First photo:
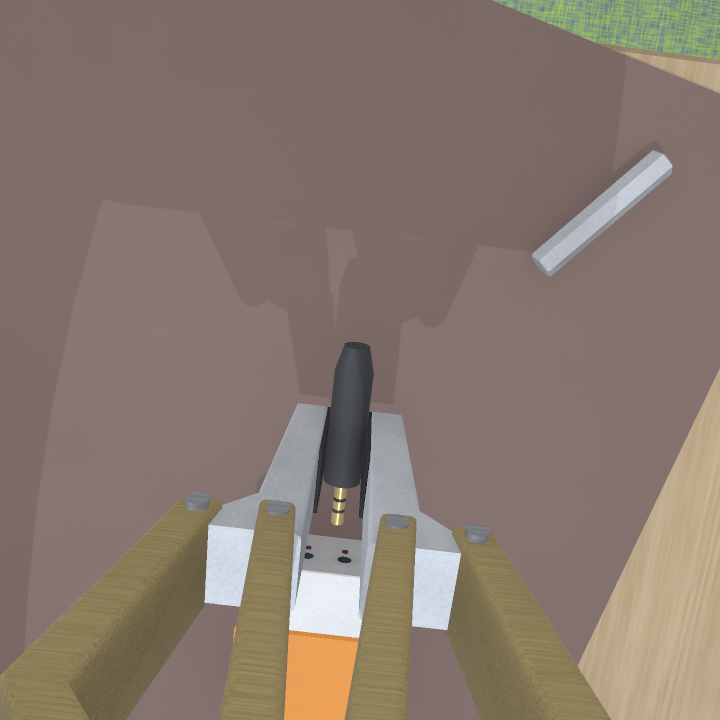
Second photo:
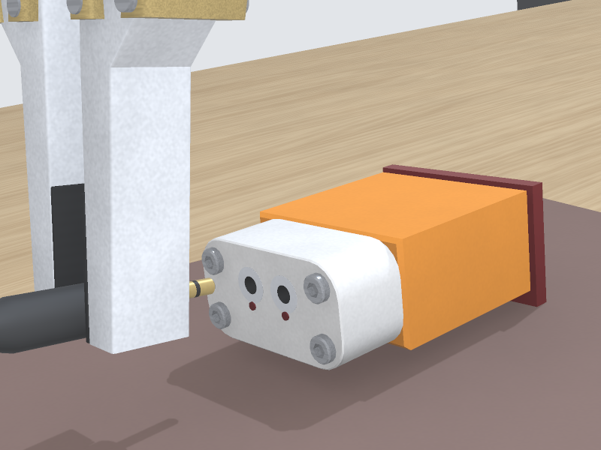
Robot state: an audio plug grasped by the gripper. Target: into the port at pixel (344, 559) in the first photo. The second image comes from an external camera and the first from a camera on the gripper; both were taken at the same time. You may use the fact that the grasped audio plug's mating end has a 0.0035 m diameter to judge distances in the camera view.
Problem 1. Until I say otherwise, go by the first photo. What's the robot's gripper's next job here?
Tilt the audio plug's tail end 8 degrees farther from the camera, pivoting on its leading end. Move the audio plug 3.4 mm right and 4.6 mm farther from the camera. Then guide it straight in.

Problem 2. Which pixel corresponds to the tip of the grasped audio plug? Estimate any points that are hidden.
(336, 523)

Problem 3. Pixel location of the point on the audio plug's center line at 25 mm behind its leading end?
(346, 442)

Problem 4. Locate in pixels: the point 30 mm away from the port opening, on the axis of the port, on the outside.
(356, 462)

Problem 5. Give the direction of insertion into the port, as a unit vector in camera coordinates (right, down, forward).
[-0.12, 0.98, 0.16]

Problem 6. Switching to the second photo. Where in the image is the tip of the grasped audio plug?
(211, 285)

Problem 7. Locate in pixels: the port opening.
(250, 285)

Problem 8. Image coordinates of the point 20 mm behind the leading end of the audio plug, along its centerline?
(130, 301)

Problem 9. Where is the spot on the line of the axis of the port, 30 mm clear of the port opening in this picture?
(137, 328)

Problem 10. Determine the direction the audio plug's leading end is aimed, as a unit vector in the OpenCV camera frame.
[0.74, -0.12, 0.66]

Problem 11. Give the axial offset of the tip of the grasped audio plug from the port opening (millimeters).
12.9

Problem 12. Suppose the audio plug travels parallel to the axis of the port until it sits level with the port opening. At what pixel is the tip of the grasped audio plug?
(258, 268)

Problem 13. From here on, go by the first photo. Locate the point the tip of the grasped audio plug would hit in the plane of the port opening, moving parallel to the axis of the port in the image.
(331, 565)

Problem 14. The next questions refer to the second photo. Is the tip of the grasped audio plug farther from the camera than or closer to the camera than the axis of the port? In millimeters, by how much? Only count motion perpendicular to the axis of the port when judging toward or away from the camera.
5.0 mm closer

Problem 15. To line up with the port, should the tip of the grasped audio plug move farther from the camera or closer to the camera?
farther
